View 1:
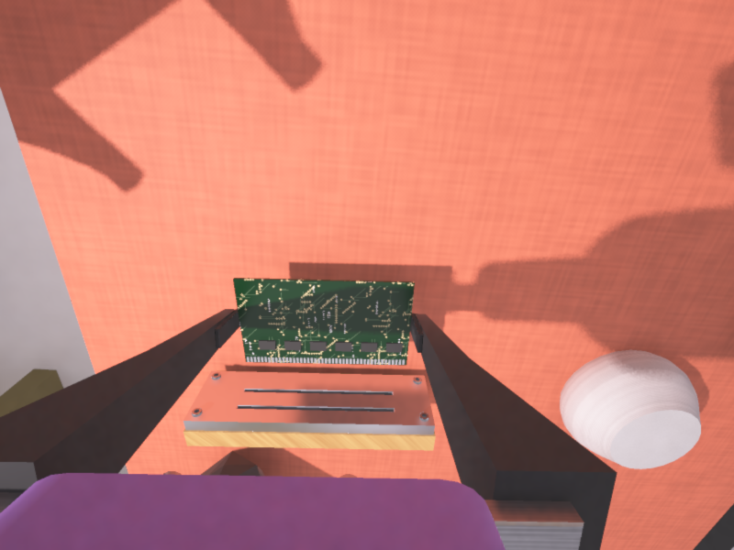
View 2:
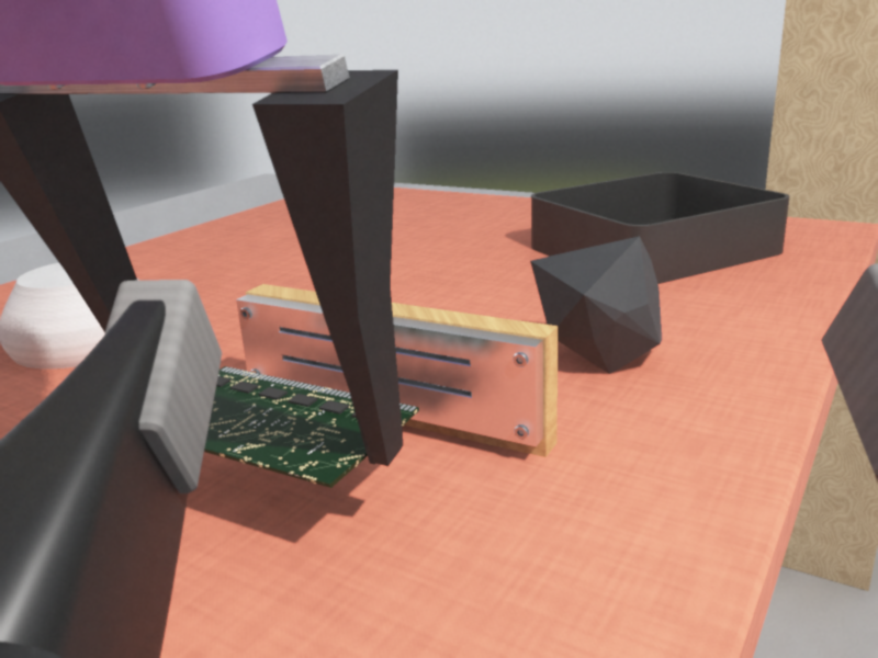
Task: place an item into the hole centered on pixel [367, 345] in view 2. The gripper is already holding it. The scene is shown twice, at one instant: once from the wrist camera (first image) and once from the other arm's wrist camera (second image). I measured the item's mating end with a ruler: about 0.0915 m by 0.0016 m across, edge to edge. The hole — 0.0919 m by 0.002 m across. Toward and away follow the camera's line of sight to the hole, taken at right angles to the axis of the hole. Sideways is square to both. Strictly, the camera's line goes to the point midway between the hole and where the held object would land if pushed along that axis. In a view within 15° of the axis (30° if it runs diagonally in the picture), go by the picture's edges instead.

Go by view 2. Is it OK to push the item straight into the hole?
Not yet. Shift the item 2 mm up in the image and 9 mm towards the camera. Then push it straight in.
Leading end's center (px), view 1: (326, 363)
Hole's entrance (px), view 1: (316, 408)
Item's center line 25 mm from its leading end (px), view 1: (325, 326)
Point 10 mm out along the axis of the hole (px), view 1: (315, 395)
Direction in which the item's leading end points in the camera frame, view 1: [-0.03, 0.90, 0.44]
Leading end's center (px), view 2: (315, 386)
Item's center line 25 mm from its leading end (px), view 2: (272, 415)
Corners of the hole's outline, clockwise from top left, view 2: (282, 327), (464, 359), (465, 364), (282, 332)
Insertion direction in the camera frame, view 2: [0.48, -0.35, 0.81]
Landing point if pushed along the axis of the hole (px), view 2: (357, 359)
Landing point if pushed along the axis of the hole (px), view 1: (327, 399)

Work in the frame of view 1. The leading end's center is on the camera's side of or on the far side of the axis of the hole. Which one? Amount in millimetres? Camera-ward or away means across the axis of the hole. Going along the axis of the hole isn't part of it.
6 mm to the far side

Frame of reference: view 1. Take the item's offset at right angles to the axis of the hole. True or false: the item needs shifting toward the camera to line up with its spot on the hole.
True
